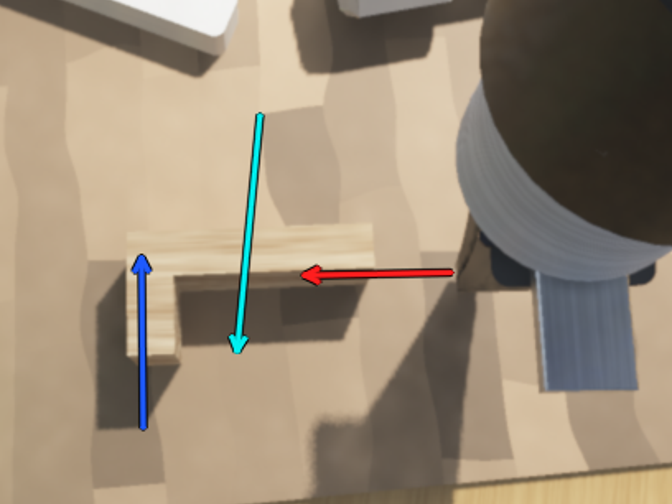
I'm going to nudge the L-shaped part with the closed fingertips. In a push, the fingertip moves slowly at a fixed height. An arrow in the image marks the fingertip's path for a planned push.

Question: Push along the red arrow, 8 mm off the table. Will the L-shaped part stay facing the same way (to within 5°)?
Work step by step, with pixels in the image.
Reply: The push goes from (450, 272) to (304, 275).
In the image, it goes mostly left.
The center of mass is at (228, 274).
The push's line passes through the center of mass.
Pushing left, through the center of mass, slides it with almost no turn.
Answer: Yes.
